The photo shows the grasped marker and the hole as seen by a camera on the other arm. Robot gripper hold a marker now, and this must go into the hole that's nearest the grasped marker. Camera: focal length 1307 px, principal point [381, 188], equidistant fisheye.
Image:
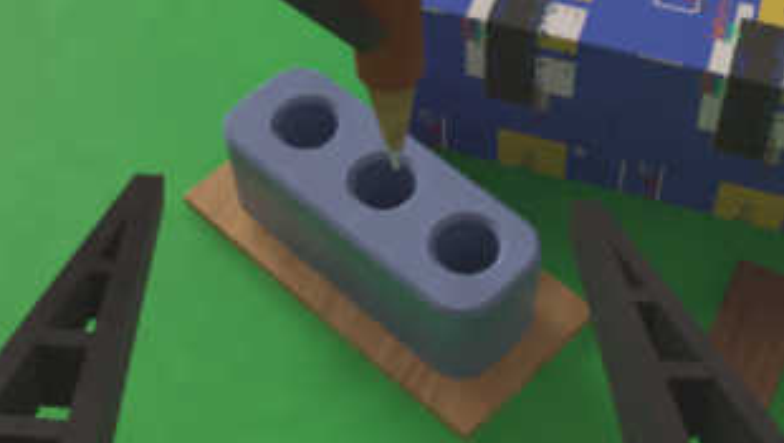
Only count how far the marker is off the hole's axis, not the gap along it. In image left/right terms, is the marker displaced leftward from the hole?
No
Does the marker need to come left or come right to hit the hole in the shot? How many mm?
Left, 3.0 mm
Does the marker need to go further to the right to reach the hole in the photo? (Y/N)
N
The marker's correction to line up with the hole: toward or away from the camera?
Away
